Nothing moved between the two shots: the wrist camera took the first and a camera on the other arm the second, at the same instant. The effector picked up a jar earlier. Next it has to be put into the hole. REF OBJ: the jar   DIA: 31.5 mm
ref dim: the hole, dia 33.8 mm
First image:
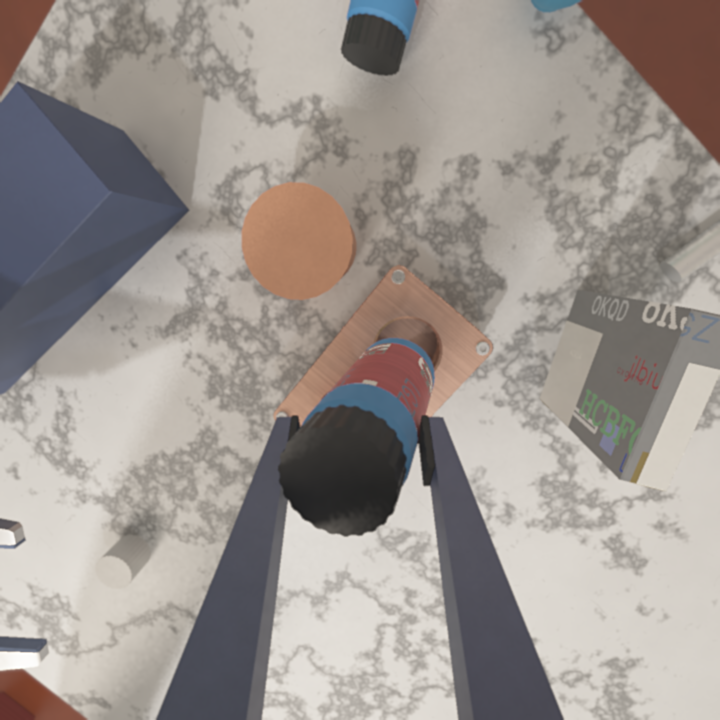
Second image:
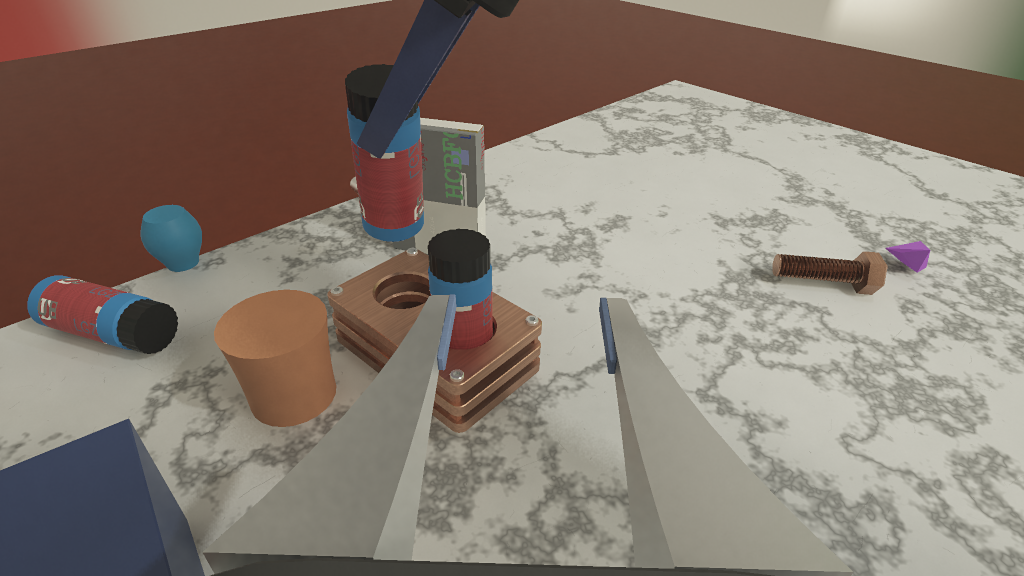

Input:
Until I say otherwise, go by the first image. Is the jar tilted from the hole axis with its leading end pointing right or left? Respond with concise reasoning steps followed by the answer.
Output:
Leading end at (396, 373)
50 mm back along its center line: (366, 428)
If it were straight, that would be at (393, 418)
The difference has a component of 27.1 px left
At about 3.36 px/mm, that's 27.1 / 3.36 = 8.1 mm
Its tail end leans asin(8.1 / 50) = 9° that way, so its leading end points right
Answer: right

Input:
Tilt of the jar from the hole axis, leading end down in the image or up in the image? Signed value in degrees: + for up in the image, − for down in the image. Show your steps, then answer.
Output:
Leading end at (396, 373)
50 mm back along its center line: (366, 428)
If it were straight, that would be at (393, 418)
The difference has a component of 11.8 px down in the image
At about 3.15 px/mm, that's 11.8 / 3.15 = 3.7 mm
Its tail end leans asin(3.7 / 50) = 4° that way, so its leading end points up in the image
Answer: 4

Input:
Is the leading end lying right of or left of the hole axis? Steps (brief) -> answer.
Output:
Leading end at (396, 373), hole at (407, 351)
Gap along the axis ≈ 46.2 mm
Pushed straight in, it lands at (397, 350)
Its miss has a component of 9.3 px left
Scale that way ≈ 1.94 px/mm
Offset = 9.3 / 1.94 = 4.8 mm
Answer: left

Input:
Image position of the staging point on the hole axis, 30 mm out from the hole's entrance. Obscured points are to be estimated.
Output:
(407, 365)

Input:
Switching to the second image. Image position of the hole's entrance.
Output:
(404, 289)

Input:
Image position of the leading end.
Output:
(393, 224)

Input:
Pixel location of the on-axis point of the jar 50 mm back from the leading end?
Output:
(386, 140)

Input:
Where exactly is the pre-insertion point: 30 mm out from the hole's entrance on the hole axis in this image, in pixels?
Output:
(399, 245)

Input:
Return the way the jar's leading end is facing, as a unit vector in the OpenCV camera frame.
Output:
[-0.08, 0.69, 0.72]

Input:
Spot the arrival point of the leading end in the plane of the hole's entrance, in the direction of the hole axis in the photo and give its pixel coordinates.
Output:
(402, 294)

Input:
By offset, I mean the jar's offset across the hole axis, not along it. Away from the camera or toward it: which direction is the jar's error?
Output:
Toward the camera.
